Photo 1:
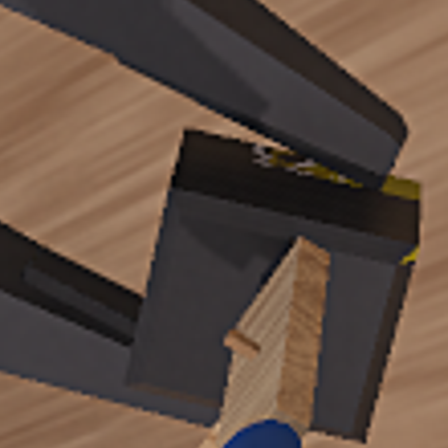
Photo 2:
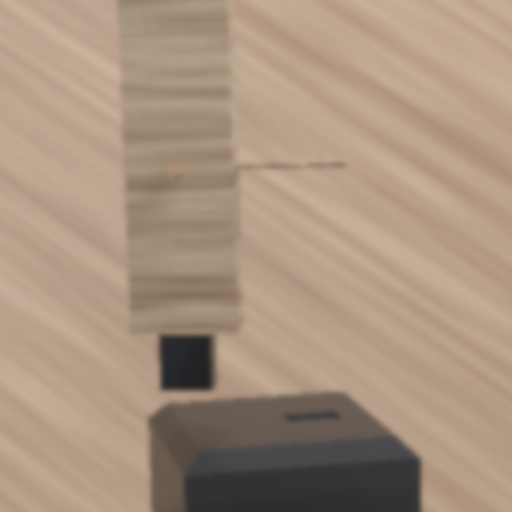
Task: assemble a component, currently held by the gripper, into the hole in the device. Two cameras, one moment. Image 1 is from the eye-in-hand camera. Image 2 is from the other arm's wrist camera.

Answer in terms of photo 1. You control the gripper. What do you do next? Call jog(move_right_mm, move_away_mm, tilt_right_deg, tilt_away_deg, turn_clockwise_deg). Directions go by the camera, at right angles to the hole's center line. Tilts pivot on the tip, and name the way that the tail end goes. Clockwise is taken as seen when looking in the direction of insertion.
jog(-1.3, 10.5, 0, 0, -20)
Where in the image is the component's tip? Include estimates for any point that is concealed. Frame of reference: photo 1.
(288, 263)
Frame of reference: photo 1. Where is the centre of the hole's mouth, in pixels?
(257, 356)
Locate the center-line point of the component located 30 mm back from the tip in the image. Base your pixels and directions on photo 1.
(262, 430)
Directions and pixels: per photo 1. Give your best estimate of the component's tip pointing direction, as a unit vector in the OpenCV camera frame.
[0.10, -0.38, 0.92]
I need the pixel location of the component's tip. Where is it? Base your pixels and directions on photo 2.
(189, 389)
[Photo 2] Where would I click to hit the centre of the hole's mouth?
(311, 416)
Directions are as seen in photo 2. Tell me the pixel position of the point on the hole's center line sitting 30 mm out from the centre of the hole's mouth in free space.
(302, 68)
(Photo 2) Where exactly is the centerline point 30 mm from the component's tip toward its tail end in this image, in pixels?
(176, 36)
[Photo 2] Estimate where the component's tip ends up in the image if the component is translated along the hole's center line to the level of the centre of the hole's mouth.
(190, 423)
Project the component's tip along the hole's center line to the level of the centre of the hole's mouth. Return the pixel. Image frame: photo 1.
(290, 249)
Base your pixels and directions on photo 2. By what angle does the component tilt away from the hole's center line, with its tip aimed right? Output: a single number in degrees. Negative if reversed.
0
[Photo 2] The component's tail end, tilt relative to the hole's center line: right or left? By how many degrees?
0°
